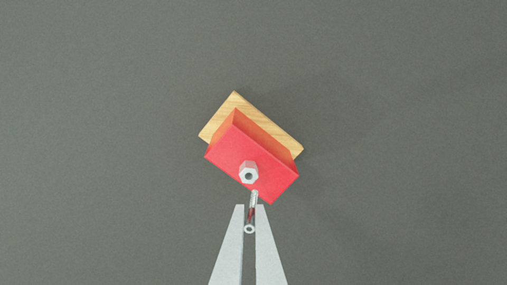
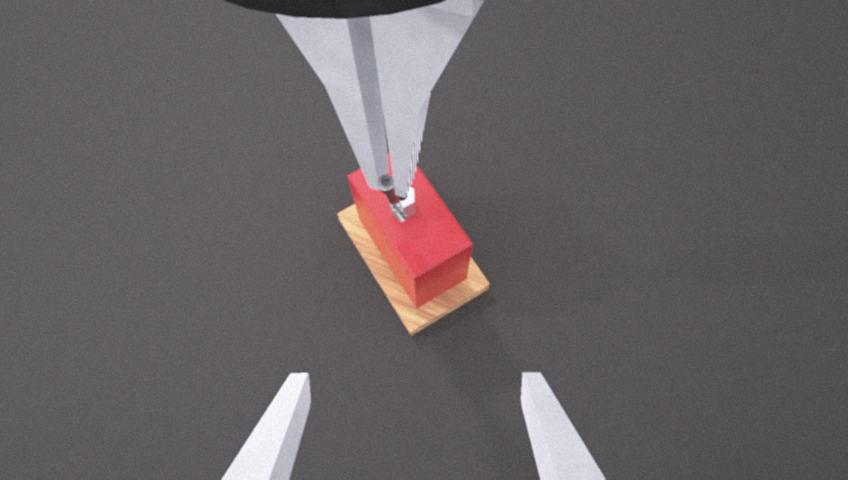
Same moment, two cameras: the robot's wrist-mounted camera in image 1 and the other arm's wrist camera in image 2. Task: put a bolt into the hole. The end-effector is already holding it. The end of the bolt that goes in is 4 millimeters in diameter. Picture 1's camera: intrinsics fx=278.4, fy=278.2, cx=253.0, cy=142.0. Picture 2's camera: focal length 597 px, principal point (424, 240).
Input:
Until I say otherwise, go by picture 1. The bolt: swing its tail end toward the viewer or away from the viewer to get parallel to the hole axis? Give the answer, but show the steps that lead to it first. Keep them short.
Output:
Leading end at (254, 192)
30 mm back along its center line: (249, 226)
If it were straight, that would be at (256, 222)
The difference has a component of 3.7 px away from the viewer
At about 1.63 px/mm, that's 3.7 / 1.63 = 2.3 mm
Its tail end leans asin(2.3 / 30) = 4° that way, so its leading end points toward the viewer
=> Toward

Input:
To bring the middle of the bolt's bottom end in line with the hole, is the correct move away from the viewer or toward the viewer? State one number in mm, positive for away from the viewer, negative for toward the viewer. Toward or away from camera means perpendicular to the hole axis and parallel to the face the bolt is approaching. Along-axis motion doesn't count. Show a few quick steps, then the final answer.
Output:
Picture 1: leading end at (254, 192), hole at (248, 176)
Picture 2: leading end at (401, 217), hole at (401, 195)
Let g be the gap along the axis, d the offset away from picture 1's camera, and s the offset to the right in picture 1
s ≈ 3.5 mm
In picture 1 it looks 9.7 mm out along the axis: 0.46 g + 0.89 d - 0.02 s = 9.7
In picture 2 it looks -8.7 mm out along the axis: 0.45 g - 0.82 d - 0.35 s = -8.7
Solving: g = 1.7 mm, d = 10.1 mm
=> -10.1

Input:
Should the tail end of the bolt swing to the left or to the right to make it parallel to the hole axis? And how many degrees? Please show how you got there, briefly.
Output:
Leading end at (254, 192)
30 mm back along its center line: (249, 226)
If it were straight, that would be at (256, 222)
The difference has a component of 6.7 px to the left
At about 1.96 px/mm, that's 6.7 / 1.96 = 3.4 mm
Its tail end leans asin(3.4 / 30) = 7° that way, so its leading end points to the right
=> 7 deg right

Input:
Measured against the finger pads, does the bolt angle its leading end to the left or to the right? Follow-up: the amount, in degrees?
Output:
6 deg right

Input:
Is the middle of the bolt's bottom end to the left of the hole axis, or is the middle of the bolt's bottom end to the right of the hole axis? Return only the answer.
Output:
Right

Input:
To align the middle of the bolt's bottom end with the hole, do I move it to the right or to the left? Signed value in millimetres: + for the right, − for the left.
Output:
-3.5
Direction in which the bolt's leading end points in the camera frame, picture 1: [0.10, -0.42, 0.90]
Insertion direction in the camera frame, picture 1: [-0.02, -0.35, 0.94]
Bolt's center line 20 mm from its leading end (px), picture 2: (392, 196)
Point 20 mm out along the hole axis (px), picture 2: (399, 171)
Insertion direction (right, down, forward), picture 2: [0.01, 0.38, 0.92]
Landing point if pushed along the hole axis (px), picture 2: (402, 219)
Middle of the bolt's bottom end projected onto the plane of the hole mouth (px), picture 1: (254, 190)
